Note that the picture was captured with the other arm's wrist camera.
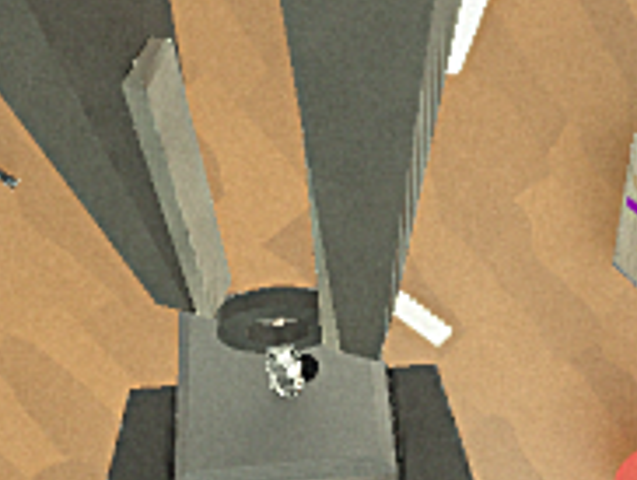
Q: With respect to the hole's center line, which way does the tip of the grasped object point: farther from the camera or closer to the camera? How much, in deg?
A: Farther, 6 deg
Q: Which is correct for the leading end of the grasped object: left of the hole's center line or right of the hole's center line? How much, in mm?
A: Left, 2.3 mm
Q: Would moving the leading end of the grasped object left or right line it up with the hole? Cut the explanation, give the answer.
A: Right
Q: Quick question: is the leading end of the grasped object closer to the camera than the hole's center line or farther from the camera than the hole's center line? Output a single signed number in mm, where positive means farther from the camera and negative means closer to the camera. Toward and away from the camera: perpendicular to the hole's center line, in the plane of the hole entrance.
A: -2.1
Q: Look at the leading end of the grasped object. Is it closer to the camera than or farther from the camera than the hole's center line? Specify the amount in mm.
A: Closer, 2.1 mm
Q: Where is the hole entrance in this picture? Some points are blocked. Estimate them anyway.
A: x=302, y=367
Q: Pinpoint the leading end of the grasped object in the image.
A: x=287, y=384
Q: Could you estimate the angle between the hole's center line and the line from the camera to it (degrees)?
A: 26 deg
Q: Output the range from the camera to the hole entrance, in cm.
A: 11.7 cm
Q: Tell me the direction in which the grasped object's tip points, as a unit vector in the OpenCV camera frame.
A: [0.00, 0.47, 0.88]
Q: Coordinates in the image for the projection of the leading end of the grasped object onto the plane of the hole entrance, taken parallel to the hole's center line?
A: x=287, y=385
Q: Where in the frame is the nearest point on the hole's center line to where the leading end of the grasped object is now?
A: x=302, y=366
